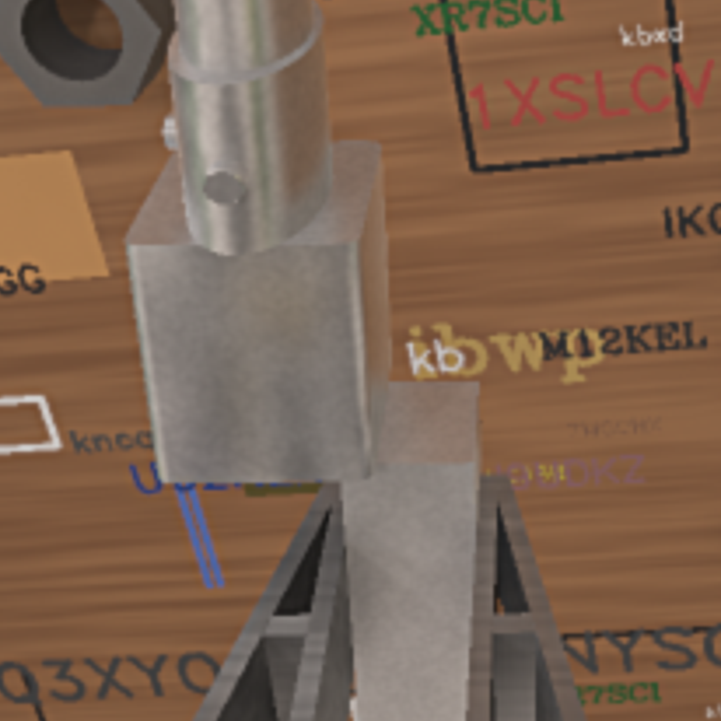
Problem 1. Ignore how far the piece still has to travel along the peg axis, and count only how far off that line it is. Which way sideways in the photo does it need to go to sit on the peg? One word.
right

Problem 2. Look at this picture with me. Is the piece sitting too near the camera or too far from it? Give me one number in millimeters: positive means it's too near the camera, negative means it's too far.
-2.7 mm
